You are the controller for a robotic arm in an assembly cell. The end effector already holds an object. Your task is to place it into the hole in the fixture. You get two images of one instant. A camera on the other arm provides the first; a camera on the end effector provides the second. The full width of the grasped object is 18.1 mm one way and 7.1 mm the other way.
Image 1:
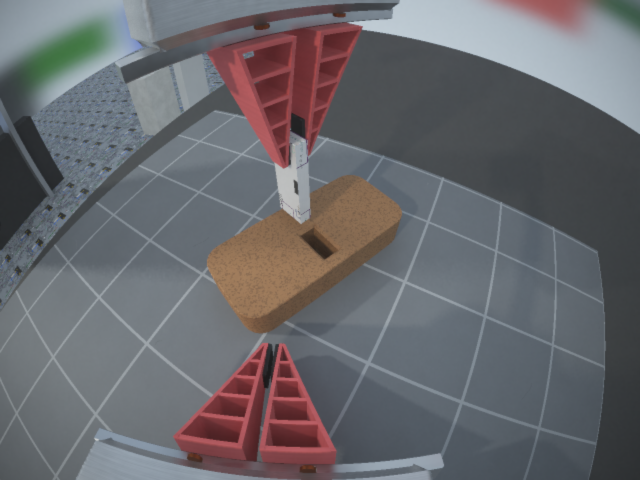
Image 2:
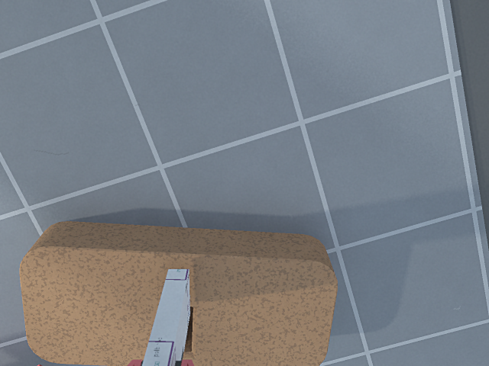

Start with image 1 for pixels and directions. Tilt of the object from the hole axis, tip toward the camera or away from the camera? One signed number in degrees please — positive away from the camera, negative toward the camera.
0
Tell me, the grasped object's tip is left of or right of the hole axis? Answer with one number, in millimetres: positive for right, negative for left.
-12.6
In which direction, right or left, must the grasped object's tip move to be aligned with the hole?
right
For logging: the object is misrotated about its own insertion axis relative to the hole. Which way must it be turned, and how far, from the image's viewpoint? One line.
clockwise 3 degrees
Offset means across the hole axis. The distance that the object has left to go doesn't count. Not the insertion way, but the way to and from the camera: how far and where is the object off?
17.3 mm too far from the camera
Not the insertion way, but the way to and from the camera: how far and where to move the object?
17.3 mm closer to the camera
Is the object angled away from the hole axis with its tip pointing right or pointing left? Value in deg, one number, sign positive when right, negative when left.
+1
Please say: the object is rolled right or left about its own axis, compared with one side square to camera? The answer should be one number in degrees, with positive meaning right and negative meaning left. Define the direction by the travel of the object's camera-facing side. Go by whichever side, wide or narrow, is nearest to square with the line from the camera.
+36
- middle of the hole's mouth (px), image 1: (319, 241)
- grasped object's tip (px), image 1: (295, 212)
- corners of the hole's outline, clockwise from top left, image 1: (300, 234), (313, 225), (338, 248), (324, 258)
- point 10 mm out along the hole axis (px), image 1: (319, 229)
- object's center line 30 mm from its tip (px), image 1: (291, 170)
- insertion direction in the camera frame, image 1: [-0.01, 0.62, 0.78]
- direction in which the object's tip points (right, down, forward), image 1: [0.01, 0.62, 0.78]
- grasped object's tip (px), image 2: (179, 291)
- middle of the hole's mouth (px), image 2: (178, 331)
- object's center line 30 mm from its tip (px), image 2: (167, 348)
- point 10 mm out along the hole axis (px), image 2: (175, 349)
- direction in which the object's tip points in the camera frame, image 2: [0.00, -0.35, 0.94]
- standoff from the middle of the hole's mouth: 5.2 mm
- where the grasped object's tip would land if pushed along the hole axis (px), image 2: (181, 283)
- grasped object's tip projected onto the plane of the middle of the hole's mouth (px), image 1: (295, 218)
